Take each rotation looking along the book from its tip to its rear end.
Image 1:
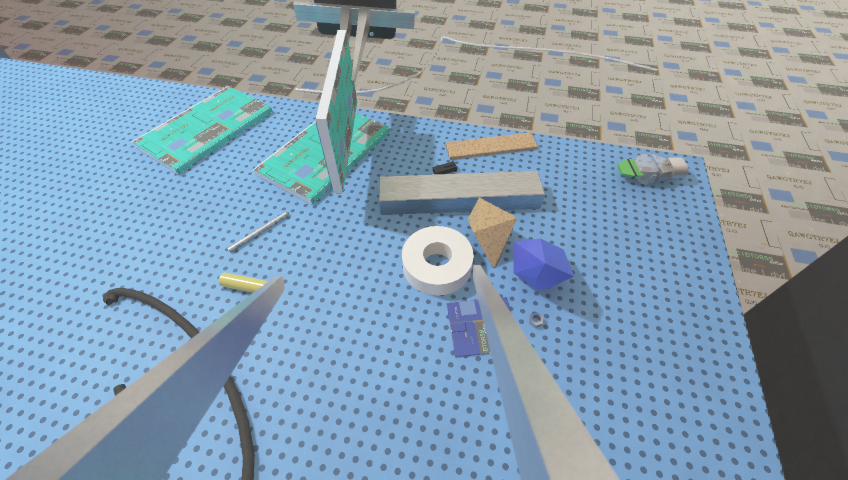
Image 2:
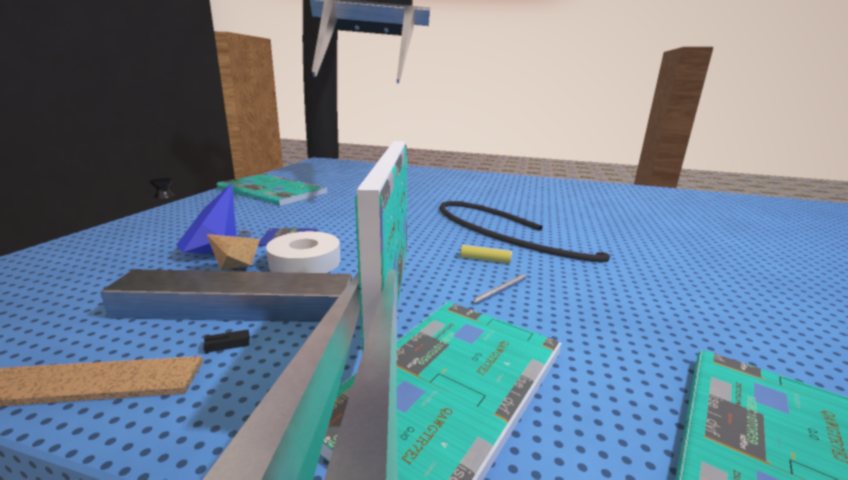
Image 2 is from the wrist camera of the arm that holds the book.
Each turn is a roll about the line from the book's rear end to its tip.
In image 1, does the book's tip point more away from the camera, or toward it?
Toward
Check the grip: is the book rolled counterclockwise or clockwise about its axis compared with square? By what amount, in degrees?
Counterclockwise, 4.5°
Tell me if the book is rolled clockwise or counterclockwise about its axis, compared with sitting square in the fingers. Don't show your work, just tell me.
Counterclockwise
